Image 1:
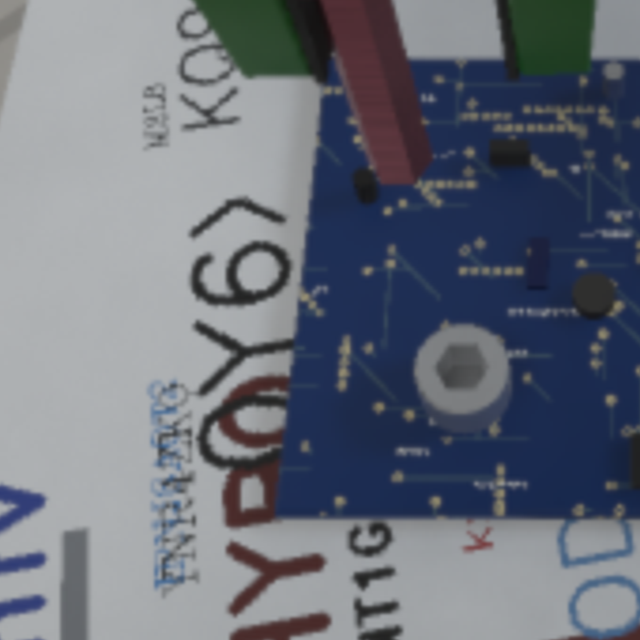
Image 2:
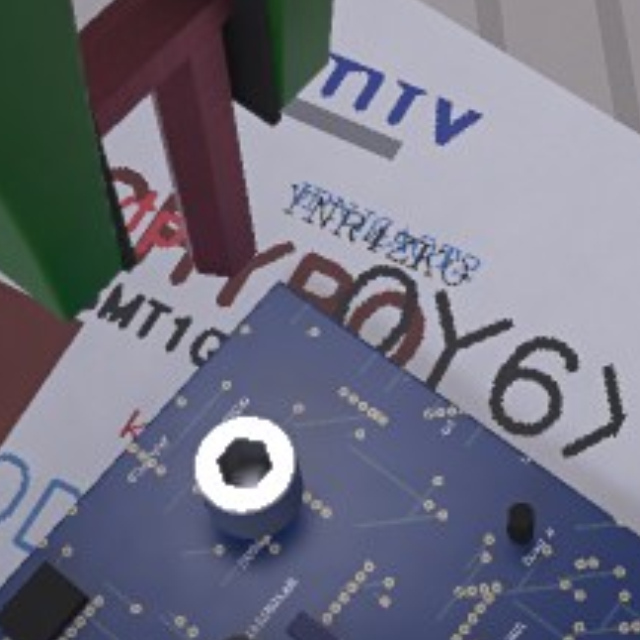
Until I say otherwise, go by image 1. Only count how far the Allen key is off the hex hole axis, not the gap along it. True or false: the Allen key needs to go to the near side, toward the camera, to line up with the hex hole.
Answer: True
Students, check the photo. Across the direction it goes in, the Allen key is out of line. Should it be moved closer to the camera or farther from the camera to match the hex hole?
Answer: Closer
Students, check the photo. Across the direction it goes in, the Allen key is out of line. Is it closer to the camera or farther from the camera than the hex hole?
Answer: Farther
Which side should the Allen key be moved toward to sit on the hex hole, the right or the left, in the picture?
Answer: right
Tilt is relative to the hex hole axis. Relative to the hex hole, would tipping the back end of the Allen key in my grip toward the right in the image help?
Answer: Yes
